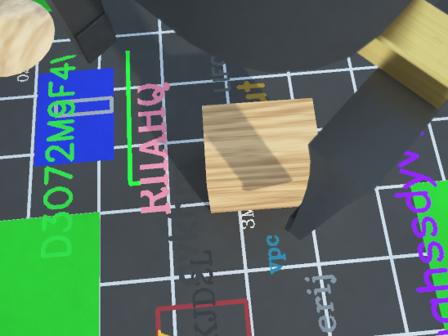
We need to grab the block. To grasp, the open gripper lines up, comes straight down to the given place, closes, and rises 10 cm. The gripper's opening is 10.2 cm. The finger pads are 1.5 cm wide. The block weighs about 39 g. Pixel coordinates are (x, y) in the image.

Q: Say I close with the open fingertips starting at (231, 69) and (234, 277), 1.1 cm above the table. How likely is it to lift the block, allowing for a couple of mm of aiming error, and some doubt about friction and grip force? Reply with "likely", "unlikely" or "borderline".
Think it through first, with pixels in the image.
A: Way in: clear.
The fingers overlap it by 2.9 cm from their tips.
Width at the pads: 3.5 cm
Once gripped, the pads press on it head-on.
Weight: about 39 g
Center of mass: (258, 158), 1.1 cm horizontally from the middle of where it's gripped
The pads can hold that.
Answer: likely
